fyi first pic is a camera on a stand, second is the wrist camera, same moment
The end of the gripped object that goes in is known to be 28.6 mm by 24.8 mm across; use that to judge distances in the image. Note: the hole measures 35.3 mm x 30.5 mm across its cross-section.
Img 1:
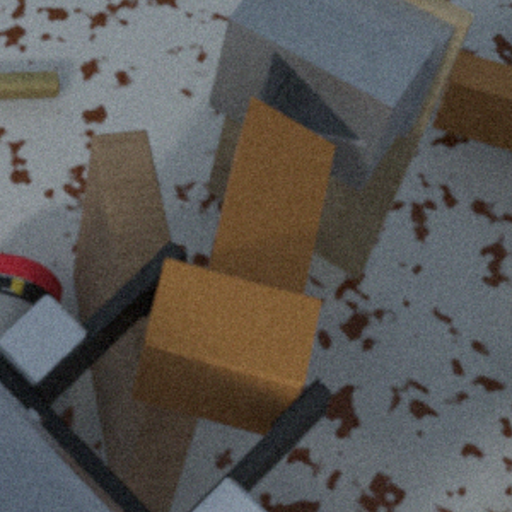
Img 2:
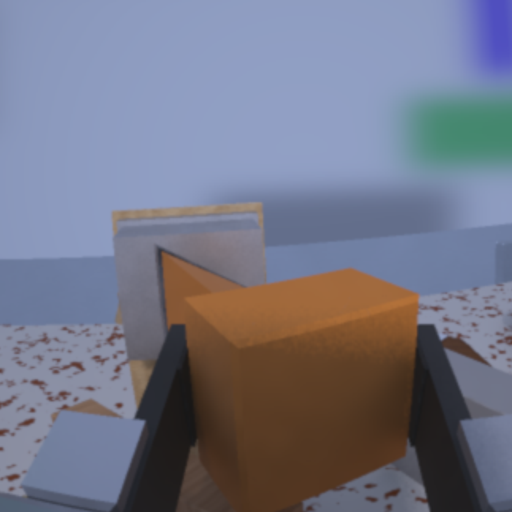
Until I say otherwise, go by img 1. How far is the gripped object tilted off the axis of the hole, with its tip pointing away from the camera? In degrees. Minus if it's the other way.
-0.1

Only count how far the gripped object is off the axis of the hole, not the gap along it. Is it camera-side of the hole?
Yes.

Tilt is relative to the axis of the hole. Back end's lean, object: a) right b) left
a

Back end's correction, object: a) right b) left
b

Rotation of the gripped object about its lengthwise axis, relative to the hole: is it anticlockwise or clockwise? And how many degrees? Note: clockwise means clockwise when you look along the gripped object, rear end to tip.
Clockwise, 1.0 degrees
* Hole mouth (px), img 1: (295, 106)
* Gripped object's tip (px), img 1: (274, 130)
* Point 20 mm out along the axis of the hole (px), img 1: (259, 157)
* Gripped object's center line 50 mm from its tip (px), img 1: (235, 296)
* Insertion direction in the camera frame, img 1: [0.57, -0.67, 0.47]
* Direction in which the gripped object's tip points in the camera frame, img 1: [0.28, -0.82, 0.50]
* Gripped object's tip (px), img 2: (191, 293)
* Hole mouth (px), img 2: (192, 297)
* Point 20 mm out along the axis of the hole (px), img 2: (193, 316)
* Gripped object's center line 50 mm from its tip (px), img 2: (267, 359)
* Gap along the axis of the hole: 13.5 mm
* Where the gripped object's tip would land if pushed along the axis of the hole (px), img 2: (190, 281)
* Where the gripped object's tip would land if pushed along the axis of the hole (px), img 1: (298, 95)
